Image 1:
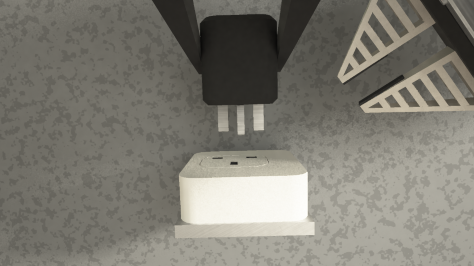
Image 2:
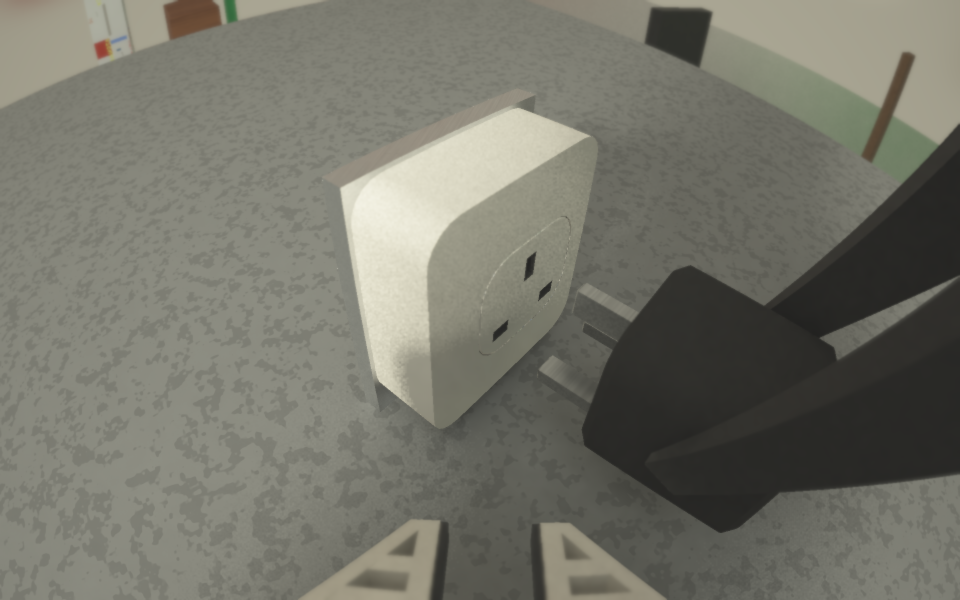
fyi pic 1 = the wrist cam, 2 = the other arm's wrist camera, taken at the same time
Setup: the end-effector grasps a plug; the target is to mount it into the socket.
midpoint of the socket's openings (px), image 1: (234, 160)
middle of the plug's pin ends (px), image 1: (241, 132)
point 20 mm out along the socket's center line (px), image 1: (233, 128)
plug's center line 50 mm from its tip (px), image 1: (238, 47)
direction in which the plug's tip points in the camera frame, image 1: [0.03, 0.99, 0.12]
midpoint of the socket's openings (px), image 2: (527, 286)
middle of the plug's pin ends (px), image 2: (572, 318)
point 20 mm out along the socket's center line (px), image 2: (586, 321)
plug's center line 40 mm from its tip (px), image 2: (707, 399)
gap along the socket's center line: 17.7 mm
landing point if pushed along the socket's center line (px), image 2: (518, 285)
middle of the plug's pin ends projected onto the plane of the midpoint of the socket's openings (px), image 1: (241, 161)

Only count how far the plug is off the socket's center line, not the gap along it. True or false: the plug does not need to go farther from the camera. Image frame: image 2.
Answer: False

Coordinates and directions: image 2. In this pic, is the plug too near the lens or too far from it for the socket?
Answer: Too near

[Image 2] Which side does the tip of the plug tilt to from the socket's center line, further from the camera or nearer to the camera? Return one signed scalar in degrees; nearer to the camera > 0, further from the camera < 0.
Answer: 0

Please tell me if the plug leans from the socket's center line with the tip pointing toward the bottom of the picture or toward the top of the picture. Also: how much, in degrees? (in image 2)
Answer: 0 degrees

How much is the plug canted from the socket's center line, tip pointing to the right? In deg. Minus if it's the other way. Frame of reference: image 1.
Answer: 0
